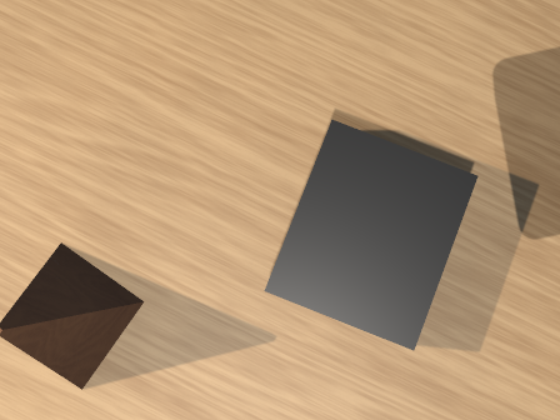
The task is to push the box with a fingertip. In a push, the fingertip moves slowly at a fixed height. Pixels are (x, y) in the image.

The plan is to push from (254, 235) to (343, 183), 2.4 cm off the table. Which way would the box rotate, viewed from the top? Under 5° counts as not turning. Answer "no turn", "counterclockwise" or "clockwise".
clockwise
